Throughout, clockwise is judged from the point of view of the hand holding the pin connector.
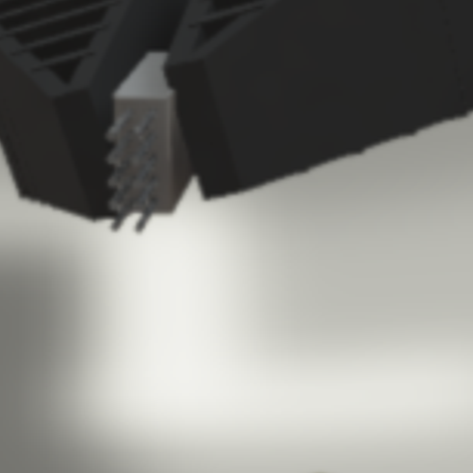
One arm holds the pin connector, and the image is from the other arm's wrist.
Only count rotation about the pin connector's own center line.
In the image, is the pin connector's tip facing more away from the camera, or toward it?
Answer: toward

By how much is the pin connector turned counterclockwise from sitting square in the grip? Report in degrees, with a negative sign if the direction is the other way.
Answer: 16

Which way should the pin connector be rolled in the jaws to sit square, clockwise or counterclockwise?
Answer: clockwise
